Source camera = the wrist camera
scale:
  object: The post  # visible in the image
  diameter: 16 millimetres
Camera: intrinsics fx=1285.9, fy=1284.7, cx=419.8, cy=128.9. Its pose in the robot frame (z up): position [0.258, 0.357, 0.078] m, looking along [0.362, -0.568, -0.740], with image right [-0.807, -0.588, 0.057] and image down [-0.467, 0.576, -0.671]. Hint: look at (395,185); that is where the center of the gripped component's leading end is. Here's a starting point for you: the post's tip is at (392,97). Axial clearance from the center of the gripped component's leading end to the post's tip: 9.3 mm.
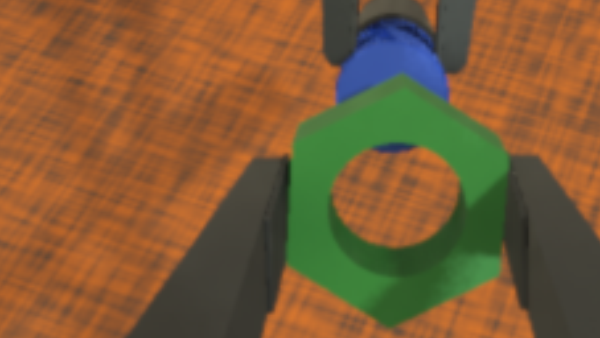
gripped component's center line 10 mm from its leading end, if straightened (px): (395,200)
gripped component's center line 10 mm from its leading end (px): (396,203)
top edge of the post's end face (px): (392,44)
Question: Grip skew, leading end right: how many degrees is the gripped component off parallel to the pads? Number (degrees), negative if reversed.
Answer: -1
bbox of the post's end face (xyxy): [339, 44, 445, 150]
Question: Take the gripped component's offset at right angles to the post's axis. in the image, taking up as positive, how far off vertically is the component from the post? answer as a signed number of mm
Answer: -10.3 mm
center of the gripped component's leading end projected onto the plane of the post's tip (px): (395,172)
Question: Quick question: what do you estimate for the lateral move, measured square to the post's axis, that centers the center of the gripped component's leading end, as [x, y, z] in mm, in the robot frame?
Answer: [4.5, -4.8, 7.9]
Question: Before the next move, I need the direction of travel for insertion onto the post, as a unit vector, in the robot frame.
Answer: [0.44, -0.63, -0.64]
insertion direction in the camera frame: [-0.02, -0.14, 0.99]
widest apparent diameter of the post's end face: 107 px
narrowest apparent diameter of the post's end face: 105 px
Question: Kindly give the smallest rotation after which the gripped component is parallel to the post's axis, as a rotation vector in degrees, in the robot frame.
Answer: [1, 2, -1]
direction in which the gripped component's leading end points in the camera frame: [-0.04, -0.18, 0.98]
